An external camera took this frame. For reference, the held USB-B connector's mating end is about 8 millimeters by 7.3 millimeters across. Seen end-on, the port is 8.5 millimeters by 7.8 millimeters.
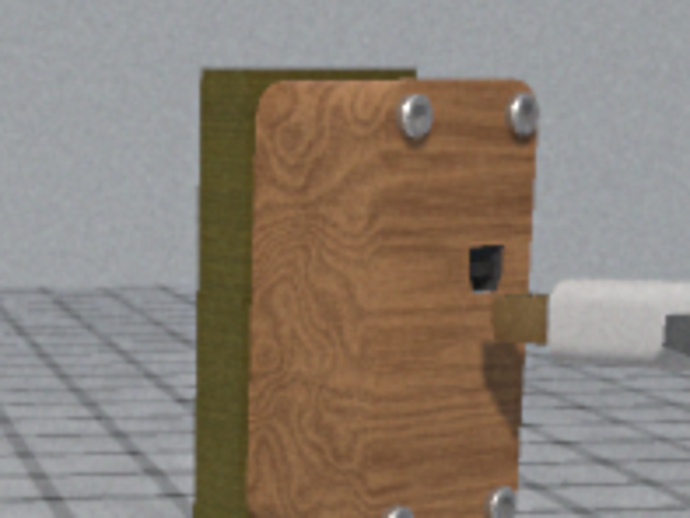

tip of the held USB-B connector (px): [506, 317]
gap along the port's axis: 7.5 mm
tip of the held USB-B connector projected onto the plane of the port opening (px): [469, 313]
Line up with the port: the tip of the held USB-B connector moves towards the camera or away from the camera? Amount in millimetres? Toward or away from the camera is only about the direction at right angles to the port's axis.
away, 2.7 mm
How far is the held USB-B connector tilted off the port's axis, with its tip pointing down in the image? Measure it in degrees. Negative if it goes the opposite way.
2.5
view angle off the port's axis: 51.1°
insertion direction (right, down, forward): [-0.62, -0.19, 0.76]
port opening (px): [485, 269]
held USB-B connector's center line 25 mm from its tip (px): [638, 323]
